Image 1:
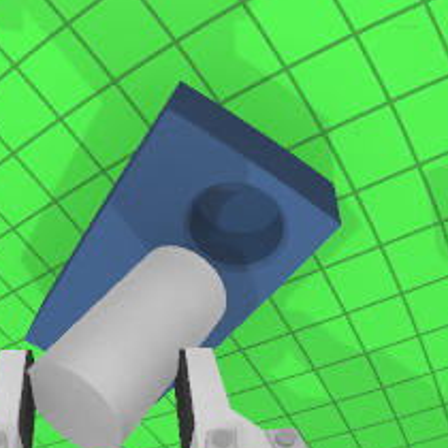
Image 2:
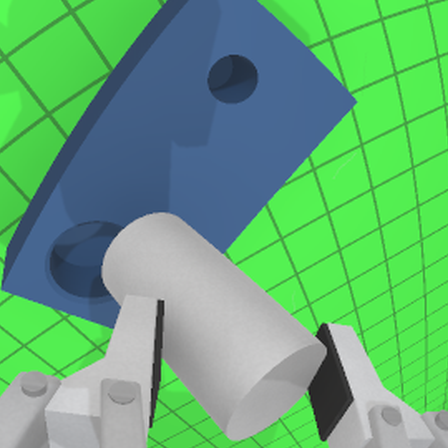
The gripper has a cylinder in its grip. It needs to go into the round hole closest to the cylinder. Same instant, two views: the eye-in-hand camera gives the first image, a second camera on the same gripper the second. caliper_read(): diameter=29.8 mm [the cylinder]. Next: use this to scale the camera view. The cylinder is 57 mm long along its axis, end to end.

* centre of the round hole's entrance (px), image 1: (235, 229)
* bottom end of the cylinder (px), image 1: (182, 288)
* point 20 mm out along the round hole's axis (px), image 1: (231, 267)
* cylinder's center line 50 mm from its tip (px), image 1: (87, 393)
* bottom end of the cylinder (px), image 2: (147, 258)
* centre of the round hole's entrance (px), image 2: (94, 265)
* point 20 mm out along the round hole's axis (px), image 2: (100, 302)
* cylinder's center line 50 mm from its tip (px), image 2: (260, 374)
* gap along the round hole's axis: 16.7 mm
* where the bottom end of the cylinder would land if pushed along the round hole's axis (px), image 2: (138, 230)
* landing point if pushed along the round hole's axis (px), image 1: (189, 257)
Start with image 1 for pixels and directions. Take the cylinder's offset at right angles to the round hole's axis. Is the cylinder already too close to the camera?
No
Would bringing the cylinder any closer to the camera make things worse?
No
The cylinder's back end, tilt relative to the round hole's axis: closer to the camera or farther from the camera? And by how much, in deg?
0°
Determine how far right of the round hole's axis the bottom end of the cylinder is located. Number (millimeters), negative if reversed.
-13.2
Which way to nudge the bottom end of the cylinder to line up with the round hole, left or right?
right
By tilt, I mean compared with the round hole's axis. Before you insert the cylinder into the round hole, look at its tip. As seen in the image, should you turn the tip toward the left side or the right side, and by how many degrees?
The left side, 20 degrees
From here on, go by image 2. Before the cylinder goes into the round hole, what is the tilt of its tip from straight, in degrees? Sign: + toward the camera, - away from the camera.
+6°
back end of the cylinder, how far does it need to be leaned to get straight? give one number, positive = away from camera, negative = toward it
-6°
